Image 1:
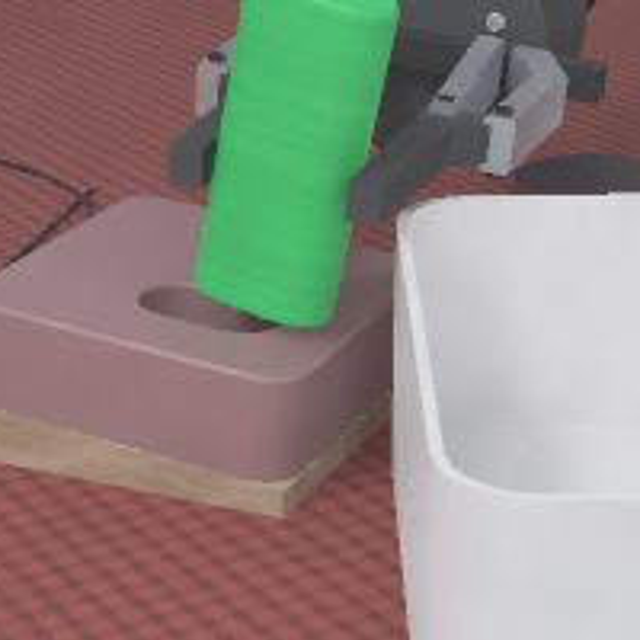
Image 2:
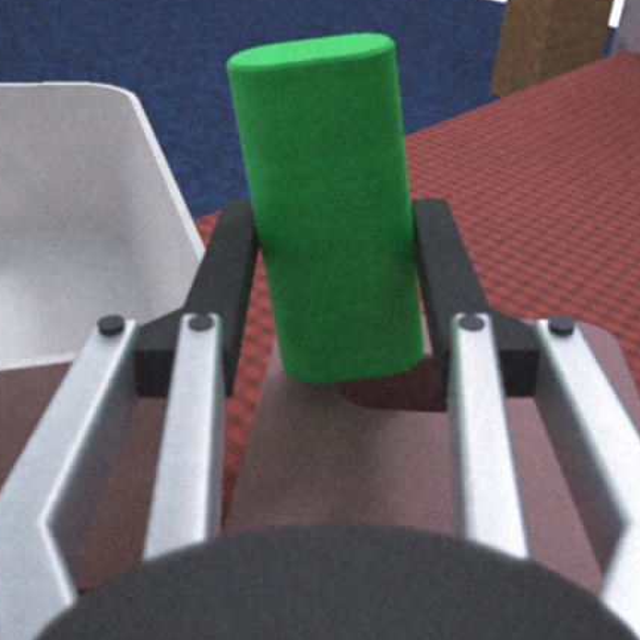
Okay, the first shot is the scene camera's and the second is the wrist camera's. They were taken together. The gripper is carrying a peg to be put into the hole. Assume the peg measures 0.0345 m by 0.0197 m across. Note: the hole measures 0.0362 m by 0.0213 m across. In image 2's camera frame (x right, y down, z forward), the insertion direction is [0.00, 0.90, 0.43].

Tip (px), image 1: (262, 300)
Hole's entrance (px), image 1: (210, 306)
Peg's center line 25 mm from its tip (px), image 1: (282, 202)
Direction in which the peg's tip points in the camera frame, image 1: [-0.19, 0.76, 0.62]
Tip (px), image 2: (352, 358)
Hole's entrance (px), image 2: (411, 380)
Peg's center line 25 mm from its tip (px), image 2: (339, 266)
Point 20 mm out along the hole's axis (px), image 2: (414, 309)
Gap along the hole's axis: 5.2 mm
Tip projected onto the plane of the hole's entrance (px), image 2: (352, 376)
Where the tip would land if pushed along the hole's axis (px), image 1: (261, 320)

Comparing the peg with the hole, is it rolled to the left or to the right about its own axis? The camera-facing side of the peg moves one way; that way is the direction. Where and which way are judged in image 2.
Right

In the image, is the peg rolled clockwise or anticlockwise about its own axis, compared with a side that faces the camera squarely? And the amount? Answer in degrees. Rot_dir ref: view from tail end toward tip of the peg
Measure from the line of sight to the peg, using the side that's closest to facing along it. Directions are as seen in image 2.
3° clockwise

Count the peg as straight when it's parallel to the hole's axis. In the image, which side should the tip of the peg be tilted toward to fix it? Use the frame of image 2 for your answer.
Left

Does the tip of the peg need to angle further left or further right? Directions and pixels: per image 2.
Further left
